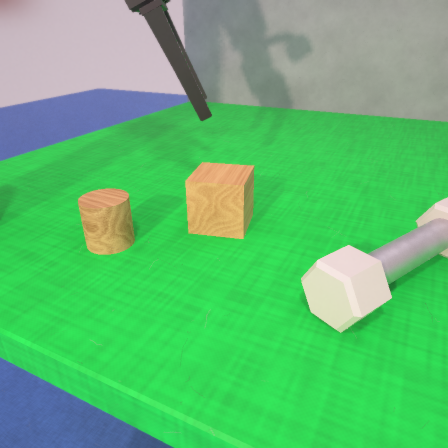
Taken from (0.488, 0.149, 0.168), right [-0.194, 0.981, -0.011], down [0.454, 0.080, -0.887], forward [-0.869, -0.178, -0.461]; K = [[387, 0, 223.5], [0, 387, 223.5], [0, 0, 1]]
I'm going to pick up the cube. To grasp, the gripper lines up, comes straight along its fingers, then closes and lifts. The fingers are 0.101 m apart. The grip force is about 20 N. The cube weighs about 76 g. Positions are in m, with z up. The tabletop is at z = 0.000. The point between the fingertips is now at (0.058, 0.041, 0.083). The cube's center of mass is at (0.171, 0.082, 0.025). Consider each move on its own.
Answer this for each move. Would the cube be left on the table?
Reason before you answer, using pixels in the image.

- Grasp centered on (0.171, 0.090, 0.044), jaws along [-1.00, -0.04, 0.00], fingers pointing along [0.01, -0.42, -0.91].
Open fingertips: (220, 203) and (237, 162)
Their height above the table: 0.044 m
Way in: clear.
The fingers overlap it by 0.010 m from their tips.
Width at the pads: 0.050 m
Once gripped, the pads press on it head-on.
Weight: about 76 g
Center of mass: (221, 199)
The pads can hold that.
Answer: No.

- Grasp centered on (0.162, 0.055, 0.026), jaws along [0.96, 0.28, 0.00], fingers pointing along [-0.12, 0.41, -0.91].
Open fingertips: (194, 174) and (196, 216)
Their height above the table: 0.026 m
Way in: clear.
The fingers overlap it by 0.026 m from their tips.
They meet a corner or a slope.
That's too steep for friction to hold.
Answer: Yes.

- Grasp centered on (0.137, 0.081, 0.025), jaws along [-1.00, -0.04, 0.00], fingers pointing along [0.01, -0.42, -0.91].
Open fingertips: (218, 206) and (233, 168)
Their height above the table: 0.025 m
Way in: a finger hits the cube at (237, 182).
Answer: Yes.

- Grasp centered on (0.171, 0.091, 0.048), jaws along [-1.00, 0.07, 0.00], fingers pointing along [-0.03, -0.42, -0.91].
Open fingertips: (214, 198) and (243, 158)
Their height above the table: 0.048 m
Way in: clear.
The fingers overlap it by 0.005 m from their tips.
Width at the pads: 0.049 m
Once gripped, the pads press on it head-on.
Weight: about 76 g
Center of mass: (221, 199)
The pads can hold that.
Answer: No.

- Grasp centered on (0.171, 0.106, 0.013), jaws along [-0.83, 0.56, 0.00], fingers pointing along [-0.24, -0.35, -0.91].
Open fingertips: (206, 231) and (281, 197)
Their height above the table: 0.013 m
Way in: clear.
The fingers overlap it by 0.039 m from their tips.
They meet a corner or a slope.
That's too steep for friction to hold.
Answer: Yes.
